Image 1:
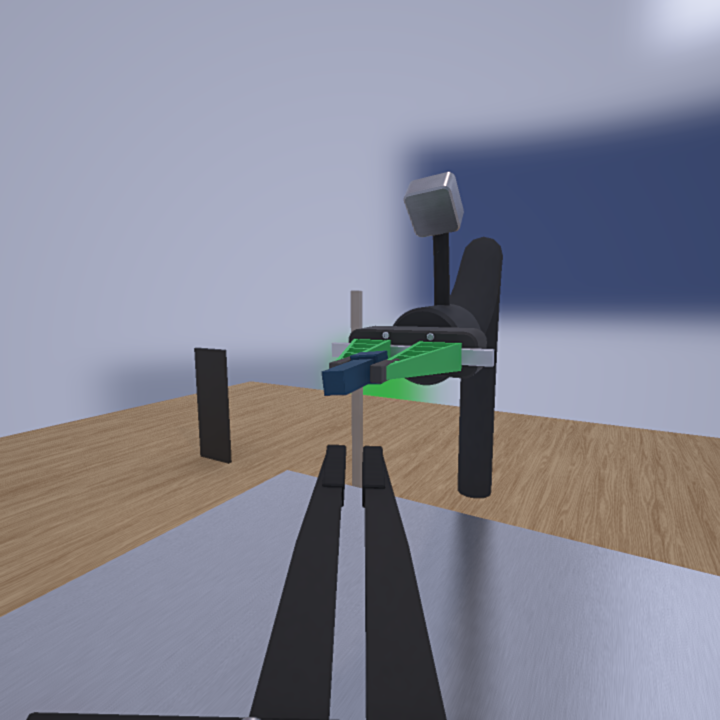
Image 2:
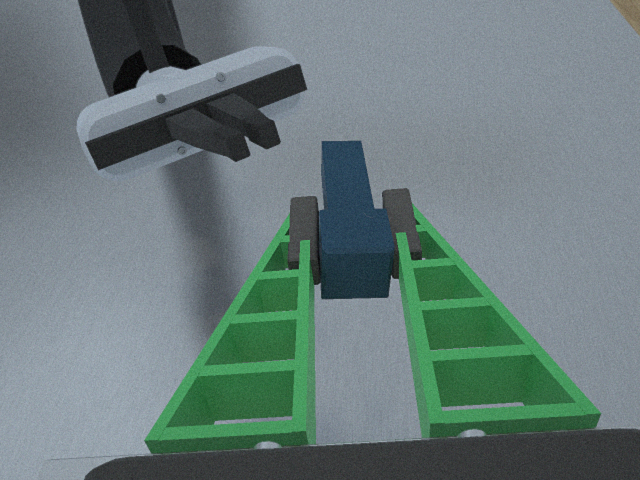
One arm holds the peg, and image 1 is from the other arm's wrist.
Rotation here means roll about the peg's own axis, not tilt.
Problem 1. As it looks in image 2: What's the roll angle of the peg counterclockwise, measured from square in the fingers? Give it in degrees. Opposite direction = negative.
-6
